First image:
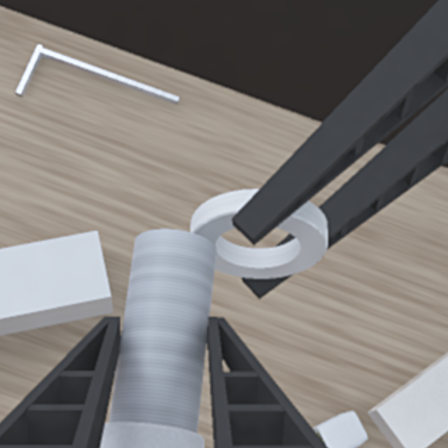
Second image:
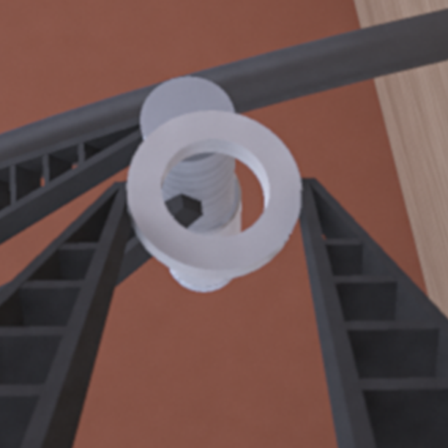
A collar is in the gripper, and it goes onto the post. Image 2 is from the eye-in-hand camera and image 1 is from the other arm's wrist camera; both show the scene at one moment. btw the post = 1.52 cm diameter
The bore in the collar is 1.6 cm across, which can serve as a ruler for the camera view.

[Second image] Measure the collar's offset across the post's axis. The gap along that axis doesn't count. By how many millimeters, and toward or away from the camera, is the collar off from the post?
15.1 mm toward the camera.

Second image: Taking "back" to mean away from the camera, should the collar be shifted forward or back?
back

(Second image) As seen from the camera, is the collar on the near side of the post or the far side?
near

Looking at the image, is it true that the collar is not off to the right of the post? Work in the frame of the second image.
No

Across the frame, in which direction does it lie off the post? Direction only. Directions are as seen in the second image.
right

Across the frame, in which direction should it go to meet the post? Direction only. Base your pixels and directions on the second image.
left

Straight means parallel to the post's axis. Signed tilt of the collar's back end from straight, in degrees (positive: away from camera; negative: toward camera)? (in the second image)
+2°

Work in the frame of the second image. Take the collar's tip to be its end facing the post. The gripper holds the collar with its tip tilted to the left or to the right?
The tip is tilted to the left.

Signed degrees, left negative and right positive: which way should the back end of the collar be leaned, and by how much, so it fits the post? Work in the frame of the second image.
-6°
